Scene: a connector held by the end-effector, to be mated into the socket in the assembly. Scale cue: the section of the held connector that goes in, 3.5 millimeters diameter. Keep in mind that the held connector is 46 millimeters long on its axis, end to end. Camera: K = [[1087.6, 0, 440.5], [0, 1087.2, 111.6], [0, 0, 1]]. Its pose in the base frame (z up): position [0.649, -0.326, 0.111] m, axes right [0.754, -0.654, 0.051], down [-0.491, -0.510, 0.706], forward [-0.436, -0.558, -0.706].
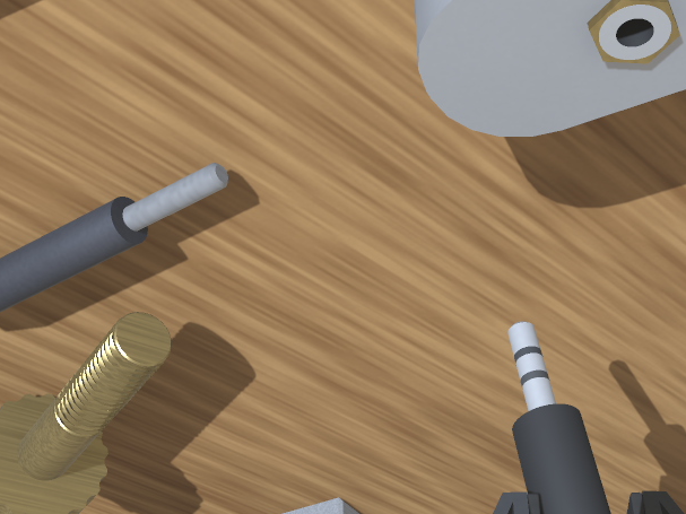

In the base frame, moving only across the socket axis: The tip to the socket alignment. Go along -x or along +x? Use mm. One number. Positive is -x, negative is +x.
-36
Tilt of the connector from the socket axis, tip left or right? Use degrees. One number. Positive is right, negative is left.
-7.2
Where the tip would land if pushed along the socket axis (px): [512, 267]
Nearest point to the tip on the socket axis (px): [651, 93]
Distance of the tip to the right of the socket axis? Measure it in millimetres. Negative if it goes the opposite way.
-19
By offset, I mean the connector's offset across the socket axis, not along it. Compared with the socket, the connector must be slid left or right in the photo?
Right
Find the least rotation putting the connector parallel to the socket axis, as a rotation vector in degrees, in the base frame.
[-4, -6, 0]
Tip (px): [520, 326]
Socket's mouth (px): [634, 32]
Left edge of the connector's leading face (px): [510, 329]
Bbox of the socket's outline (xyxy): [616, 18, 653, 47]
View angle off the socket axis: 42.7°
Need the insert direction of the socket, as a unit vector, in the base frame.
[0.00, 0.00, -1.00]
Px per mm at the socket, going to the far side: 6.8
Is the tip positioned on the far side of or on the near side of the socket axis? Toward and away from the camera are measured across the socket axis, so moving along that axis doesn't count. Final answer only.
Far side
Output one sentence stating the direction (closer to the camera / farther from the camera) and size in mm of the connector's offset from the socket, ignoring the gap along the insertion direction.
The connector is 38 mm farther from the camera.
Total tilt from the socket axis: 7.3°
